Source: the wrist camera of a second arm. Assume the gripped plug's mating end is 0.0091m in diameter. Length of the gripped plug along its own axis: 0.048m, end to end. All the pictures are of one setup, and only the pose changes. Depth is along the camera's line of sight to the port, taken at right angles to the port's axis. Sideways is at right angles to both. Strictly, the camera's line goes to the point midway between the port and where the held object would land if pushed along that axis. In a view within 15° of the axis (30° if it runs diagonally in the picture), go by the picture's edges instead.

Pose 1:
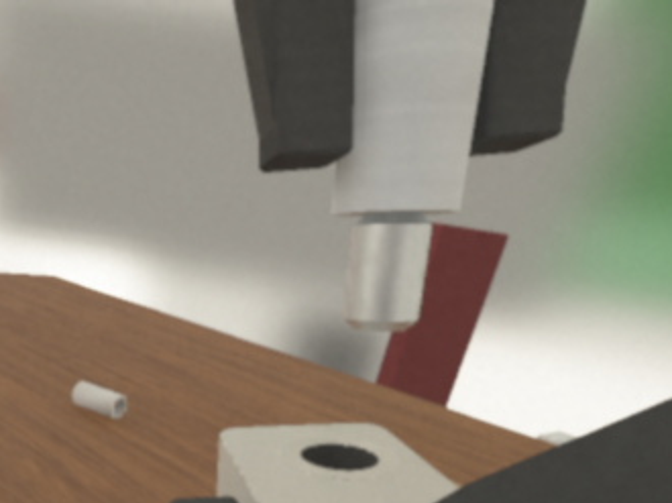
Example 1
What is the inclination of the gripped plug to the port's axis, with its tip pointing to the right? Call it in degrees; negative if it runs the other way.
0
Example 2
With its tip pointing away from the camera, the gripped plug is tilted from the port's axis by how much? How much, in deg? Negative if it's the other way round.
-6

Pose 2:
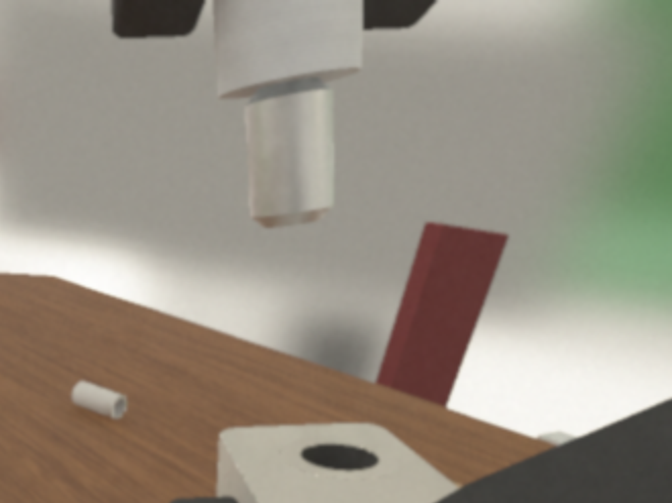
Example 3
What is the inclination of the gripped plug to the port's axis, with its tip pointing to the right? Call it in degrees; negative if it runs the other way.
6

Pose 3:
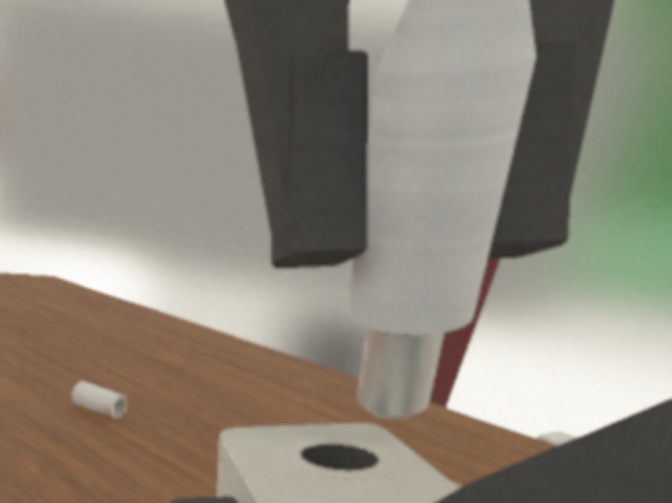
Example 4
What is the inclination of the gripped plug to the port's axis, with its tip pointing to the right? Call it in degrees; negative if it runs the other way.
-1
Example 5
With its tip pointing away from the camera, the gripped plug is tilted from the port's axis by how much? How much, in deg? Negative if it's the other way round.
12

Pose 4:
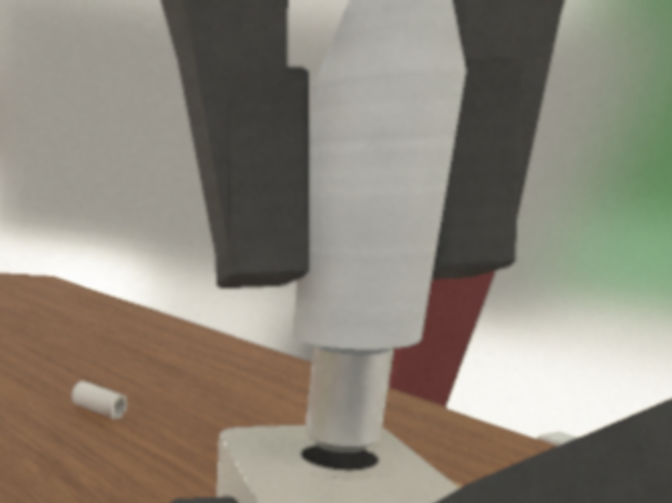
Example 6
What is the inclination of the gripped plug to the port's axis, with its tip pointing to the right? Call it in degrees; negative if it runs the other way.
0
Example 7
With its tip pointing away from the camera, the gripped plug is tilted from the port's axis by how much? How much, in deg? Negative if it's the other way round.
0

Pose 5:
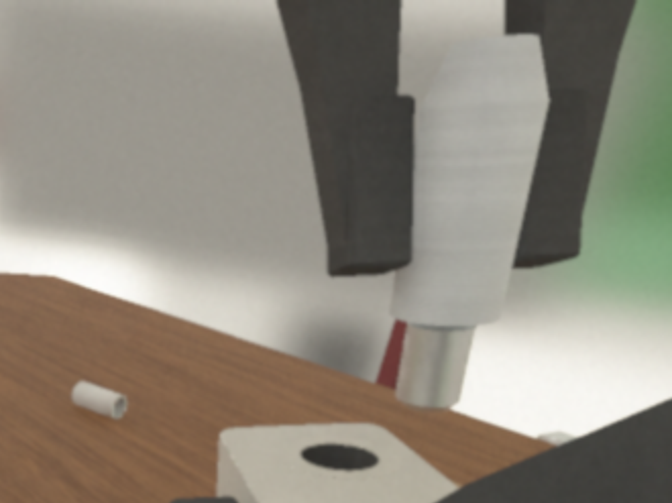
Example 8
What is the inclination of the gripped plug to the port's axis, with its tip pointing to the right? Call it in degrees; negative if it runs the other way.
0
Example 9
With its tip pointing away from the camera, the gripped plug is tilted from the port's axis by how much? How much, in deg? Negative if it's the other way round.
1

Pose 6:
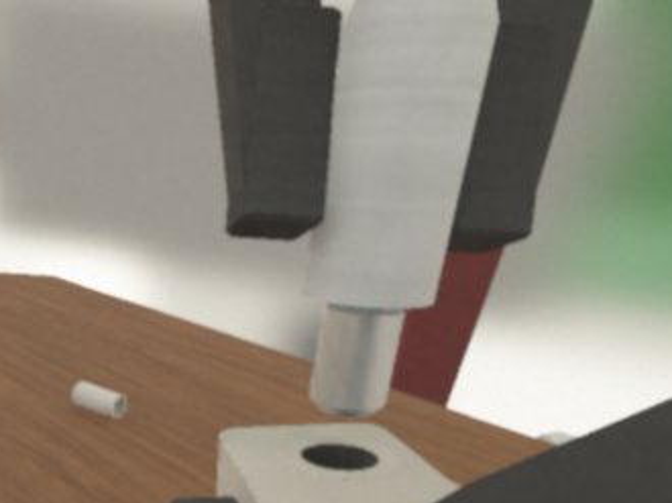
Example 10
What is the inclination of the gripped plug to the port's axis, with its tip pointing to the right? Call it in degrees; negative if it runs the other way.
-3

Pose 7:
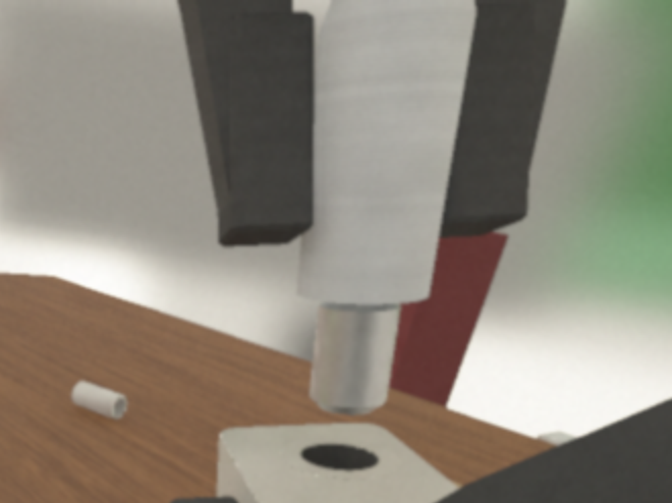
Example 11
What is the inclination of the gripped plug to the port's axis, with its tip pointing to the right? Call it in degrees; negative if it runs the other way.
0
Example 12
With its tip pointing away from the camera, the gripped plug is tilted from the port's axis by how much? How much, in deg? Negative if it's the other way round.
0

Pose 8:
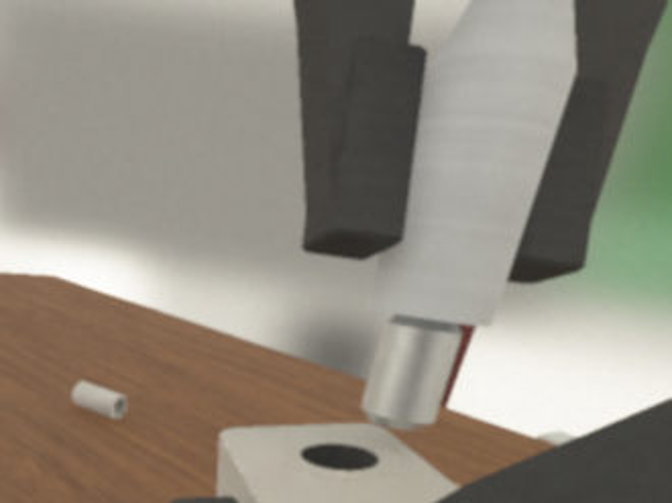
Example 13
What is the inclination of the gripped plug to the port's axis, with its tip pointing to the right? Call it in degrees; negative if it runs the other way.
-7
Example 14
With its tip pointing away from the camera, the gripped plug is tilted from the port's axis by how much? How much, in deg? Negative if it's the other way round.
-8
